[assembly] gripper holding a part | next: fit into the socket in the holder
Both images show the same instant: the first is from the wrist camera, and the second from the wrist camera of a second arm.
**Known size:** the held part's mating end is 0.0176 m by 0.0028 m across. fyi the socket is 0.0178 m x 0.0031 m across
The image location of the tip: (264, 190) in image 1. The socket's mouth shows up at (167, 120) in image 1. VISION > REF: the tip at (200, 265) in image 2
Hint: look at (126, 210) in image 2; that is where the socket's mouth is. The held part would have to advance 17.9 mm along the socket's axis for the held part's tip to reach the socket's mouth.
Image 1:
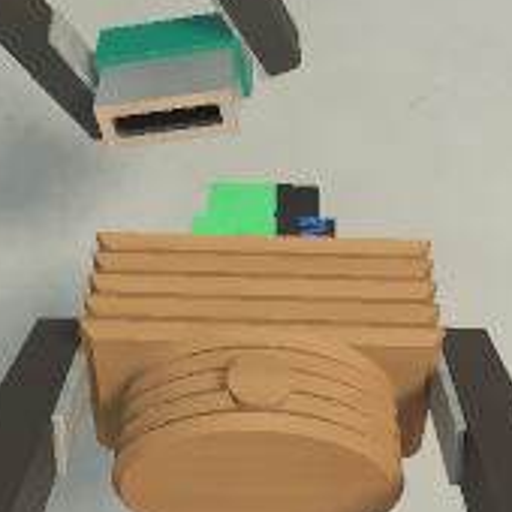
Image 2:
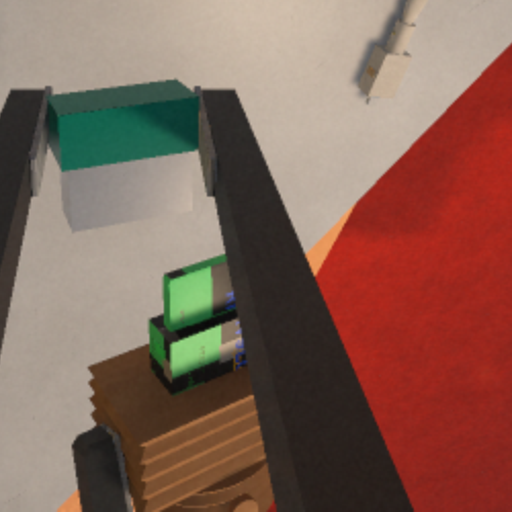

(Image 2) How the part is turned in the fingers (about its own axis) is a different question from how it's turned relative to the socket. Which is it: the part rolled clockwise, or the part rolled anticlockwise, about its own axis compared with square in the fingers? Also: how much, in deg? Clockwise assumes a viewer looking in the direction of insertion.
0°
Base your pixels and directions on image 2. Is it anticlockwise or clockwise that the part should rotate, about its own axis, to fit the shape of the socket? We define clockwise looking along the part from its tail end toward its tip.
anticlockwise
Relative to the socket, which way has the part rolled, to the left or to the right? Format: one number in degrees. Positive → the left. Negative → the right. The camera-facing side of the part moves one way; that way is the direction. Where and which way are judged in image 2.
-11
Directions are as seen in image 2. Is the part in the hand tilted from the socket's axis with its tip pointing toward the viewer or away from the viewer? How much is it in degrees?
0°
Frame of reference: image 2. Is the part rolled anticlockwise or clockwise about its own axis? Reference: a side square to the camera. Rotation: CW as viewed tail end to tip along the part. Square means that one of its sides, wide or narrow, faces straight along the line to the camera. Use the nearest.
clockwise
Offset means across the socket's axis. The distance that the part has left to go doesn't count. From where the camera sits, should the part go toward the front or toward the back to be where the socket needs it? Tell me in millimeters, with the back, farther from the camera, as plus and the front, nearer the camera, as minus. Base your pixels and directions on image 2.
-8.8 mm
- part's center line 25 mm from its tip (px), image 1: (261, 301)
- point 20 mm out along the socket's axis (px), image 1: (156, 194)
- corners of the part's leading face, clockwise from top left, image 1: (212, 182), (315, 185), (315, 197), (212, 195)
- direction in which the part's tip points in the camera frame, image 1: [0.03, -0.68, 0.73]
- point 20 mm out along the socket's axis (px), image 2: (131, 299)
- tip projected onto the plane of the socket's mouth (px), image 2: (198, 189)
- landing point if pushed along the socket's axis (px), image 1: (265, 125)
